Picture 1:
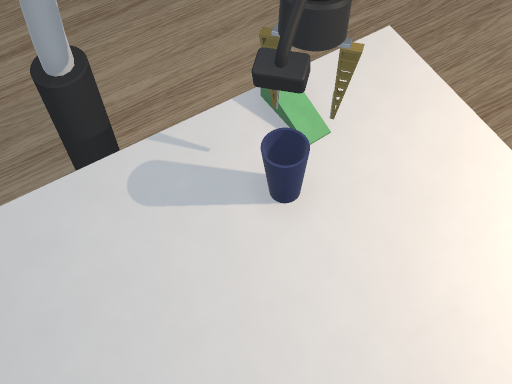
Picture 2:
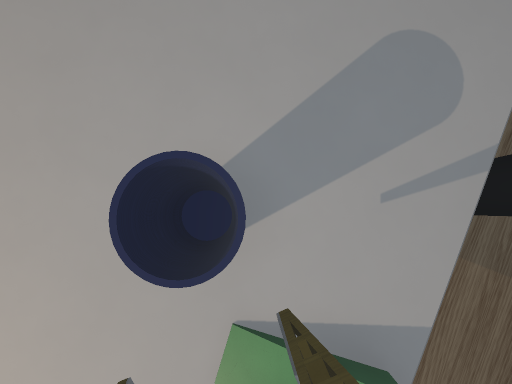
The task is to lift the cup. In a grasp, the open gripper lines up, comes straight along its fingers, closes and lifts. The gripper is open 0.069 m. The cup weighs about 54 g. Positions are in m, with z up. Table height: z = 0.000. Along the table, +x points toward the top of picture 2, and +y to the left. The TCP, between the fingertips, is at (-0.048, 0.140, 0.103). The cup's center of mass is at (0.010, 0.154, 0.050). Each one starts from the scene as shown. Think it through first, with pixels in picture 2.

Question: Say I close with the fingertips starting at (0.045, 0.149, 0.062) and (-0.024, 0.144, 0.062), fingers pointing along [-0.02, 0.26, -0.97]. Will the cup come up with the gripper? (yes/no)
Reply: Open fingertips: (201, 153) and (209, 276)
Their height above the table: 0.062 m
Way in: clear.
The fingers overlap it by 0.041 m from their tips.
Width at the pads: 0.054 m
Once gripped, the pads press on it about 20° from head-on.
Weight: about 54 g
Center of mass: (196, 216)
The pads can hold that.
Answer: yes

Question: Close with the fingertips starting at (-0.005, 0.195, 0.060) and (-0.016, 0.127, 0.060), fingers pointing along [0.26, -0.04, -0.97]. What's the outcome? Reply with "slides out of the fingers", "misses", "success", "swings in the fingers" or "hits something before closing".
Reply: Open fingertips: (120, 242) and (240, 261)
Their height above the table: 0.060 m
Way in: clear.
The fingers overlap it by 0.042 m from their tips.
They meet a corner or a slope.
That's too steep for friction to hold.
Answer: slides out of the fingers

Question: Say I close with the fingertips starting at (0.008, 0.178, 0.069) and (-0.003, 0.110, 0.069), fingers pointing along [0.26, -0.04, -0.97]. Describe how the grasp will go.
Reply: Open fingertips: (145, 220) and (270, 240)
Their height above the table: 0.069 m
Way in: a finger hits the cup at (115, 245).
Answer: A finger hits the cup on the way in.

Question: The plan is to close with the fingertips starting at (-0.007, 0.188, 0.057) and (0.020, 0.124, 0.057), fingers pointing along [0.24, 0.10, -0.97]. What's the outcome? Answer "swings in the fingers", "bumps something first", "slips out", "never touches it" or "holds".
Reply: Open fingertips: (134, 246) and (245, 198)
Their height above the table: 0.057 m
Way in: clear.
The fingers overlap it by 0.046 m from their tips.
Width at the pads: 0.057 m
Once gripped, the pads press on it about 15° from head-on.
Weight: about 54 g
Center of mass: (196, 216)
The pads can hold that.
Answer: holds
